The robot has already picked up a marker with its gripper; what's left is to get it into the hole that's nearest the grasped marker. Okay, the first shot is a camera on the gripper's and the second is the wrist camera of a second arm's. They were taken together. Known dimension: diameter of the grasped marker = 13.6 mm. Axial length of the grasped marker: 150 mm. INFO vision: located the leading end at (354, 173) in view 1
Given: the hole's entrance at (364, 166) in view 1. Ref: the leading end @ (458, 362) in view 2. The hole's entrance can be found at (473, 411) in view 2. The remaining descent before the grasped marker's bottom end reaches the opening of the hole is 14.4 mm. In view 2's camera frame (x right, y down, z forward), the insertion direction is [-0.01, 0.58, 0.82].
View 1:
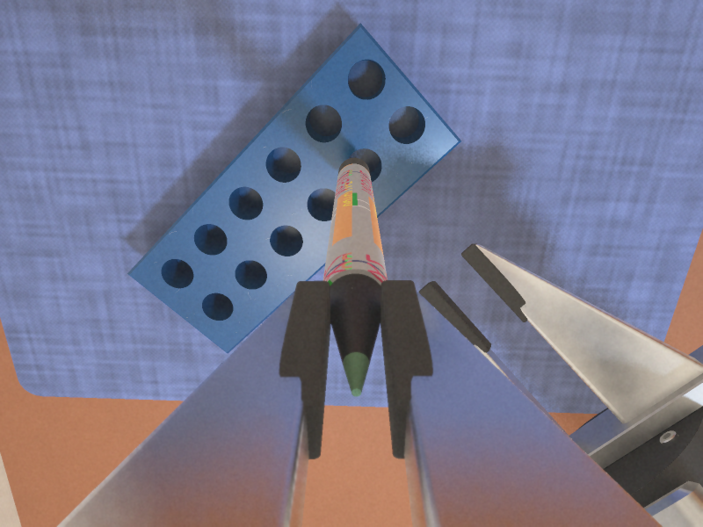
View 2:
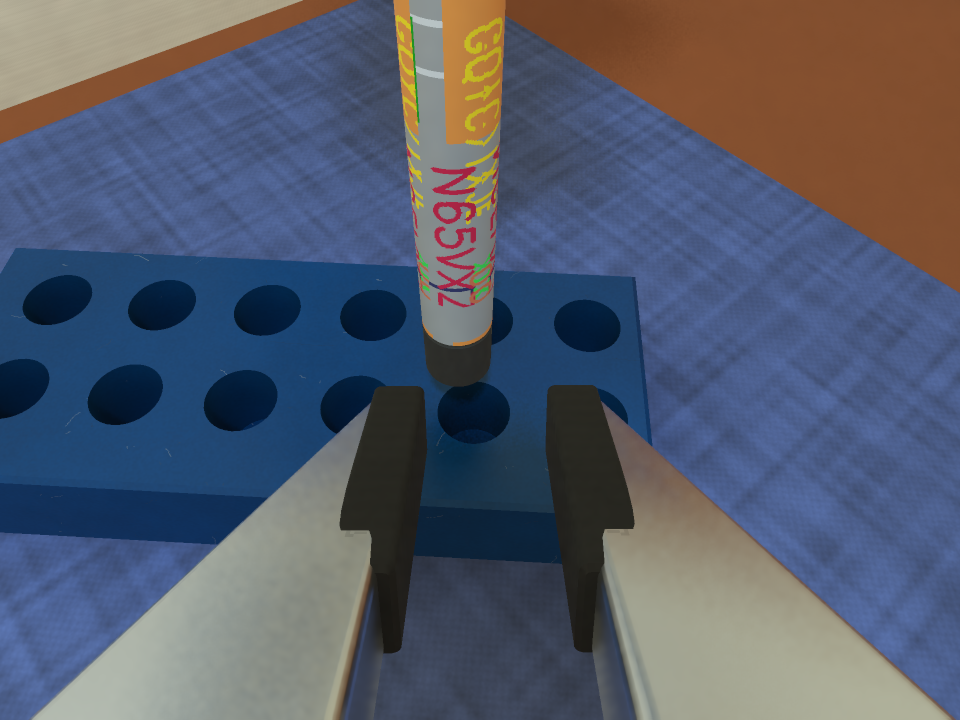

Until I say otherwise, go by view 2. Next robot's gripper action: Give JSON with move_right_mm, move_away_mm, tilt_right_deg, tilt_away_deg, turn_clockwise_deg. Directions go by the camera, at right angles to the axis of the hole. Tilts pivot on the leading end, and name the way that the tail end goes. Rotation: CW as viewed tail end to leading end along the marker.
{"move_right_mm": 3.3, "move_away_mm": -3.5, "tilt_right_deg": 0, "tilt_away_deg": 0, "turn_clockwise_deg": 0}

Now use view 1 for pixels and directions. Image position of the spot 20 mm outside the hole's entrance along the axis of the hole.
(365, 175)

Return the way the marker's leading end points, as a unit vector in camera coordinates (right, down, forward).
[0.00, -0.38, 0.92]

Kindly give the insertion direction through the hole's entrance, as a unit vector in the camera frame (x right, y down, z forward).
[0.00, -0.38, 0.92]

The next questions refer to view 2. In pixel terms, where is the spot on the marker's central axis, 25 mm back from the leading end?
(456, 283)

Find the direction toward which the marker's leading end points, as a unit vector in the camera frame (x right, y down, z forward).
[-0.01, 0.58, 0.82]

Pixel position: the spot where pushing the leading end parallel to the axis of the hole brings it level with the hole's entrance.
(459, 398)

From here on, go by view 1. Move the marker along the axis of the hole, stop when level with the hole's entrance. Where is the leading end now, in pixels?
(353, 166)
